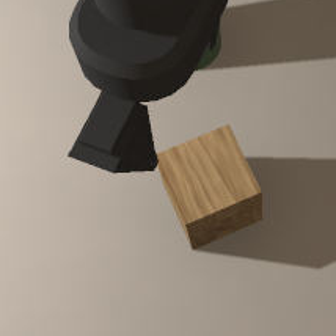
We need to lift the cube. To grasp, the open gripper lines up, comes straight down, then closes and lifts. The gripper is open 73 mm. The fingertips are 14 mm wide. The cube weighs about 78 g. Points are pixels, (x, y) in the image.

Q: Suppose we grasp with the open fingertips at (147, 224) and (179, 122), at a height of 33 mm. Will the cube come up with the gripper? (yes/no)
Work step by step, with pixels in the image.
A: Way in: clear.
The fingers overlap it by 18 mm from their tips.
They meet a corner or a slope.
That's too steep for friction to hold.
Answer: no
